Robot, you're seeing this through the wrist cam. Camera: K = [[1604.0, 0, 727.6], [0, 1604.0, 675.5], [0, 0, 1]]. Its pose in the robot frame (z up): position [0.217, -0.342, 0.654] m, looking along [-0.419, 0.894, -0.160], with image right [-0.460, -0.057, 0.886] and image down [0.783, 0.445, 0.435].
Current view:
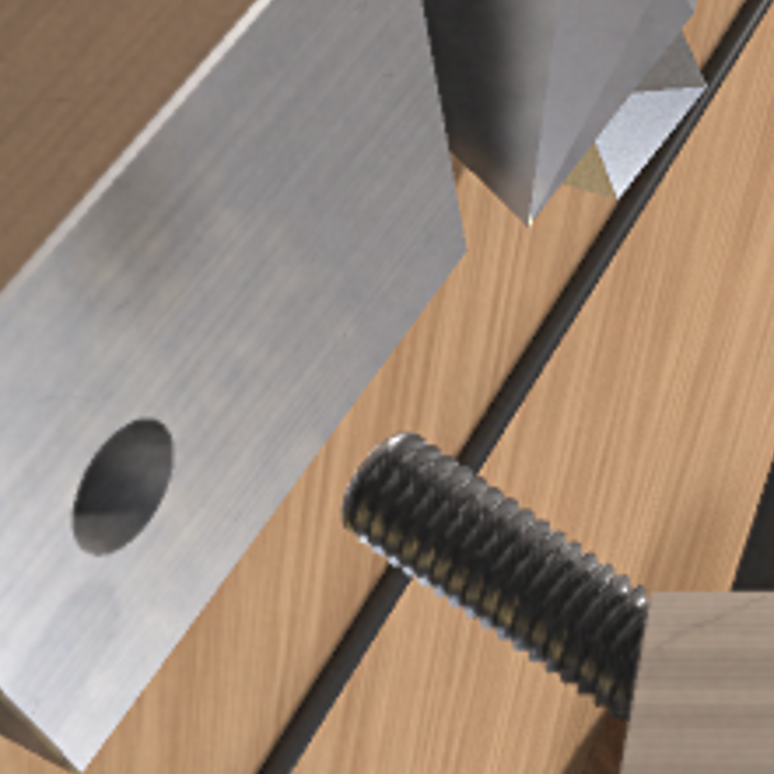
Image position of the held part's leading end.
(379, 481)

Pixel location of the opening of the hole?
(124, 487)

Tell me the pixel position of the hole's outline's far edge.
(160, 502)

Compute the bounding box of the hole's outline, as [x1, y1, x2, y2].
[72, 418, 173, 555]

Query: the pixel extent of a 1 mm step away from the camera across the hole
8.7

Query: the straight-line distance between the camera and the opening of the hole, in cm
10.8 cm

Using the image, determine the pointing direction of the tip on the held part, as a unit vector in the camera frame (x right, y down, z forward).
[-0.81, -0.55, 0.20]

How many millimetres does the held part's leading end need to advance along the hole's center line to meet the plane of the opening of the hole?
13 mm

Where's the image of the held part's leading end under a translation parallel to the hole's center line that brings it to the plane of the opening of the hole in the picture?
(215, 401)

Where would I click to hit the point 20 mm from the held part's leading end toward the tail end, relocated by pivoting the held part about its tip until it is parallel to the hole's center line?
(651, 613)

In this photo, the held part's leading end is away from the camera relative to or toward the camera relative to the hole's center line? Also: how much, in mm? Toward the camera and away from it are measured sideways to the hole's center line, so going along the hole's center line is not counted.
Away, 5 mm

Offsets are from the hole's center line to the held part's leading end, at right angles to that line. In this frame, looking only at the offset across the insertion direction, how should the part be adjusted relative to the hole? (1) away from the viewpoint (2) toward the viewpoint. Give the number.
2

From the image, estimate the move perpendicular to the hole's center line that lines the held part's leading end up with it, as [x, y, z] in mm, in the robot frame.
[9.0, -1.6, 0.0]

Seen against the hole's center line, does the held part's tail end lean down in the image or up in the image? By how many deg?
Down, 8°

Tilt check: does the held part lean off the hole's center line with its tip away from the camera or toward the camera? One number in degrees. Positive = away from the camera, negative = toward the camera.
2

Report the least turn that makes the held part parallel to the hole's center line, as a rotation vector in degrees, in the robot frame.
[1, -8, 0]

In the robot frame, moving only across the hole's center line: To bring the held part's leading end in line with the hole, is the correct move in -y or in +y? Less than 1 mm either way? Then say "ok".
-y

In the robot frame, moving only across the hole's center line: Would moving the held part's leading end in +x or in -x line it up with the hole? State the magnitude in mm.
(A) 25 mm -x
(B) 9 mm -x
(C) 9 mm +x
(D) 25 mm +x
C

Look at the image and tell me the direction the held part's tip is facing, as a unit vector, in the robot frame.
[-0.14, -0.02, -0.99]
